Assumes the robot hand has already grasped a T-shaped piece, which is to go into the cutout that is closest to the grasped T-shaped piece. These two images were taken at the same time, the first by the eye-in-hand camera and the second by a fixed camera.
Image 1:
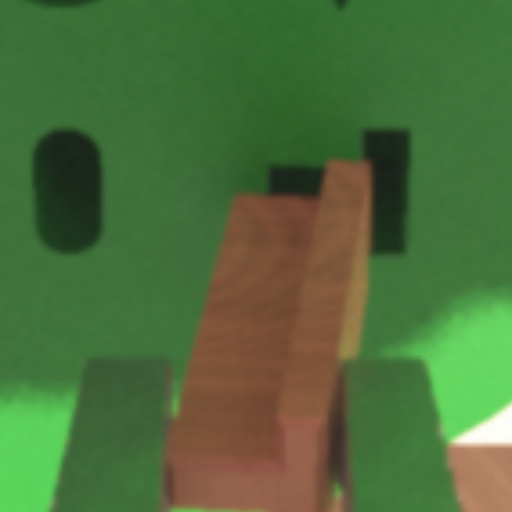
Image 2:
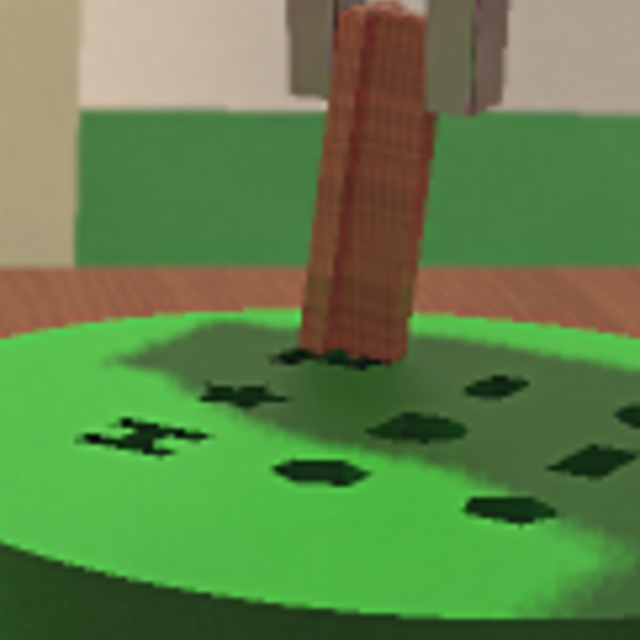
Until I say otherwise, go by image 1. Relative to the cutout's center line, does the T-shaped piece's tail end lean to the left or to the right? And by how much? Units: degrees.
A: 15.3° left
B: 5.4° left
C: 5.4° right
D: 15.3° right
B
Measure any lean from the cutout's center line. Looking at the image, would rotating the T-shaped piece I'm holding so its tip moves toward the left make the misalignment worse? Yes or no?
No
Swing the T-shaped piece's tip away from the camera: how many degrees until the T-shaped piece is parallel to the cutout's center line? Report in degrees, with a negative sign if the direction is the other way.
-1.2
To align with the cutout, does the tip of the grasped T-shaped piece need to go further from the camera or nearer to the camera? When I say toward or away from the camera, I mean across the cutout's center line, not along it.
Nearer
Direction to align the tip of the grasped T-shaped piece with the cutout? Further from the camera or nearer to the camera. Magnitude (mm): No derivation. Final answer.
Nearer, 1.9 mm
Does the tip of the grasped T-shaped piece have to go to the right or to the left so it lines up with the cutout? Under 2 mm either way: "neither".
Right
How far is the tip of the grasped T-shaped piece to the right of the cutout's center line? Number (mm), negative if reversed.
-3.2
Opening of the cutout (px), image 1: (338, 193)
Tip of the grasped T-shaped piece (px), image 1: (302, 217)
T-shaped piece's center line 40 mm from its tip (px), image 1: (255, 440)
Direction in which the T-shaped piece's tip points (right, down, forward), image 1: [0.11, -0.37, 0.92]
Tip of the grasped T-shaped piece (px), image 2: (357, 353)
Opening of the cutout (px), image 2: (329, 358)
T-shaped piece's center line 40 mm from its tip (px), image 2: (394, 66)
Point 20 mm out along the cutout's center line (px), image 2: (335, 213)
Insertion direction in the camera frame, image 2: [-0.03, 0.98, 0.18]
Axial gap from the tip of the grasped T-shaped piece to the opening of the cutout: 0.7 mm
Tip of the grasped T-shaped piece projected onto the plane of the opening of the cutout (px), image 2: (357, 358)
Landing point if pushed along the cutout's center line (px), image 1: (302, 213)
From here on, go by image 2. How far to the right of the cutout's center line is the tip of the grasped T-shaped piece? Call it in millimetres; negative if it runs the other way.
3.8
